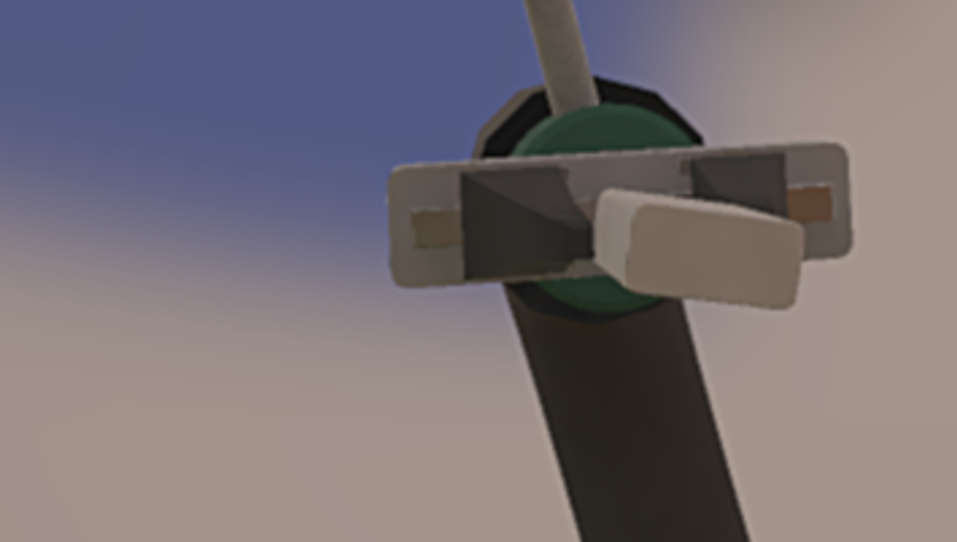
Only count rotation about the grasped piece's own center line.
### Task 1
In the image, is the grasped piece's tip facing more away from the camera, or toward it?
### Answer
Toward
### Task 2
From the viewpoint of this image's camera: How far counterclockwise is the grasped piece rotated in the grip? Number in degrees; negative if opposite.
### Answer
-11
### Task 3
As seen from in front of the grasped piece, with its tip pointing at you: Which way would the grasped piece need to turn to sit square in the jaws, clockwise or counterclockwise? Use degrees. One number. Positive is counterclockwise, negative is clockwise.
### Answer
+11
